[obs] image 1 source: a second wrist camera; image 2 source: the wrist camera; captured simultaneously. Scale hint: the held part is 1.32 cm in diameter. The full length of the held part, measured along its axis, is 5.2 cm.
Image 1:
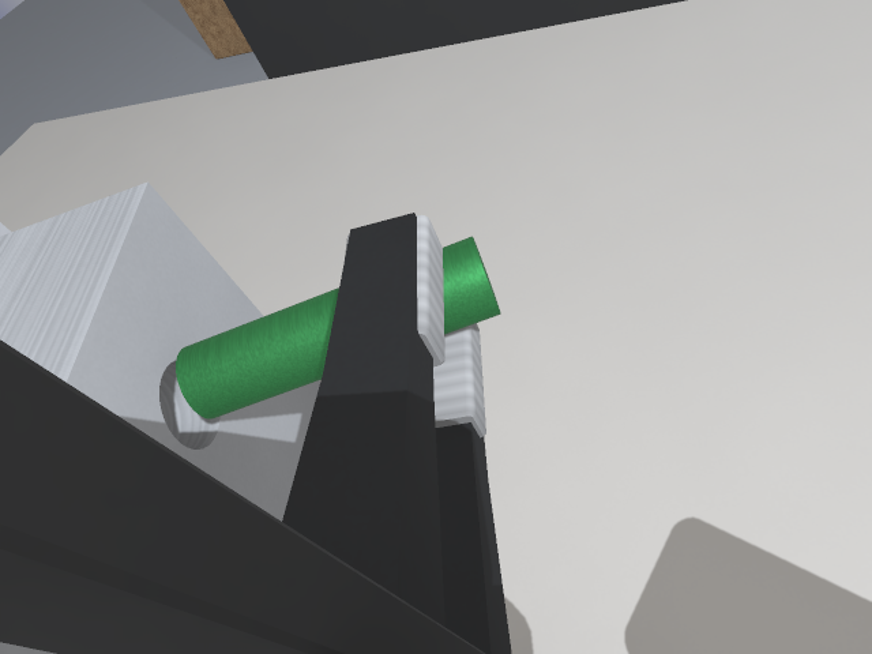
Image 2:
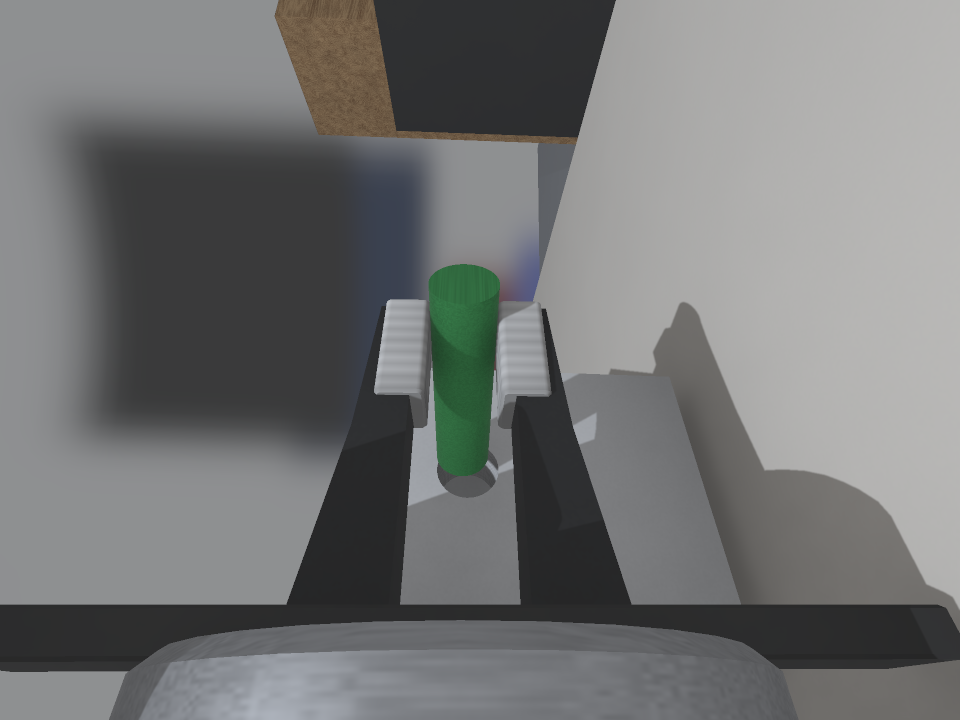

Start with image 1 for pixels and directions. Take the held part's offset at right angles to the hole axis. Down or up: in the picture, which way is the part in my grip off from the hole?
up
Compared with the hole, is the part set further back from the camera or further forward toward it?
Further back
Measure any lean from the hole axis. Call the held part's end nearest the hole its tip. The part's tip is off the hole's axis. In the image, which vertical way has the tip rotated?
Down
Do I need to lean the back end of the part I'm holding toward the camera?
Yes.
